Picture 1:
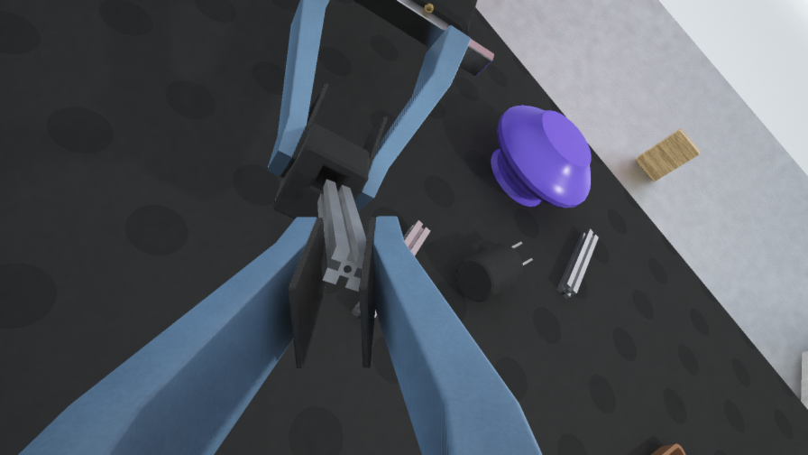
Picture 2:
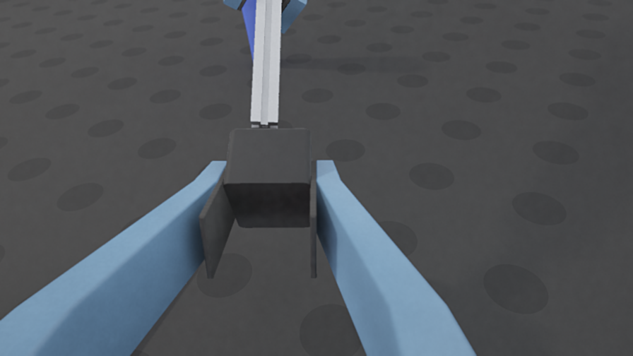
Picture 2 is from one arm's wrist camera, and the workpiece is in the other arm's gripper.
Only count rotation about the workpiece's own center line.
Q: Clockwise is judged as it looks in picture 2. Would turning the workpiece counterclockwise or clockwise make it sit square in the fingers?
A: Clockwise
